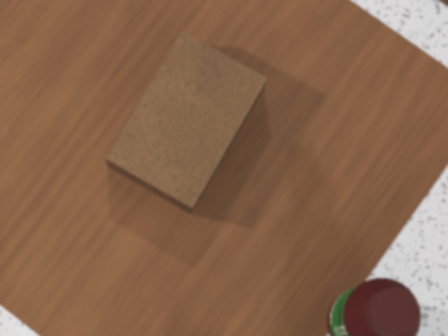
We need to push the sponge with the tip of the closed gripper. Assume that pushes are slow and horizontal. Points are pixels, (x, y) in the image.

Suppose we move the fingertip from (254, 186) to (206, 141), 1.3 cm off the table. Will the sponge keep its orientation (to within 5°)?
Yes
